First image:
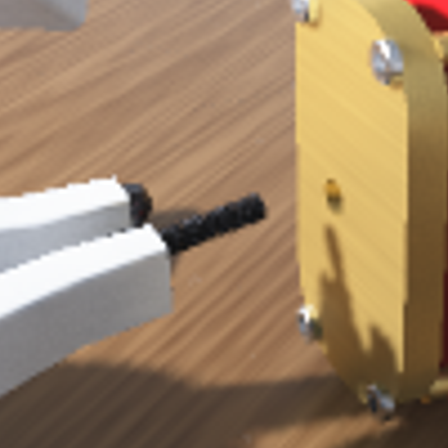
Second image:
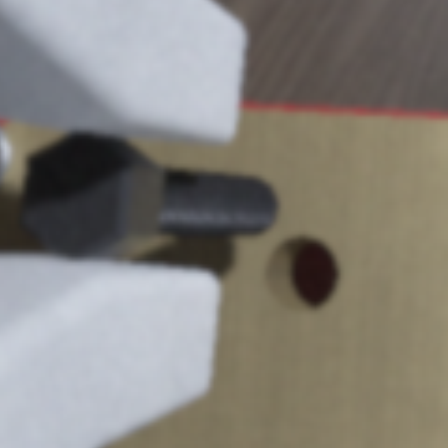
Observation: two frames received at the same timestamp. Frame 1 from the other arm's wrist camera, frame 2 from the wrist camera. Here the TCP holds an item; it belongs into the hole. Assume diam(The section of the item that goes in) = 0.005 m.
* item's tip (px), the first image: x=260, y=206
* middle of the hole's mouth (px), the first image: x=334, y=198
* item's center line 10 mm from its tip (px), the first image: x=206, y=227
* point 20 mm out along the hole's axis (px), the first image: x=223, y=227
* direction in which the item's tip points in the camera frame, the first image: [0.88, -0.37, 0.31]
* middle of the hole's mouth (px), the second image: x=302, y=273
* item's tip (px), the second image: x=252, y=206
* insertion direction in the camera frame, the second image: [0.15, 0.03, 0.99]
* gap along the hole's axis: 11.0 mm
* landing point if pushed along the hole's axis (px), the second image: x=292, y=210
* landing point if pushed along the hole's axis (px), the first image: x=319, y=191
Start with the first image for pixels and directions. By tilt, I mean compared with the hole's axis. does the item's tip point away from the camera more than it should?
no
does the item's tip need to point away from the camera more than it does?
yes
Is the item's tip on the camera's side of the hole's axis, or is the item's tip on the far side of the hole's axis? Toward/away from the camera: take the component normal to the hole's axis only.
far side
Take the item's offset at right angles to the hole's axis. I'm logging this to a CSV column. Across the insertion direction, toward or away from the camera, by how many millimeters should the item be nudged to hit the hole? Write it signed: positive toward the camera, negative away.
5.2
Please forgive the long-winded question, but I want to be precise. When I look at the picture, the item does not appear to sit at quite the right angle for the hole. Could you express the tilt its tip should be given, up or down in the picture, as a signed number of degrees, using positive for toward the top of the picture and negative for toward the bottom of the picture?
-6°
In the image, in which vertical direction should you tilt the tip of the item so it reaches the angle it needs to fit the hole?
Down
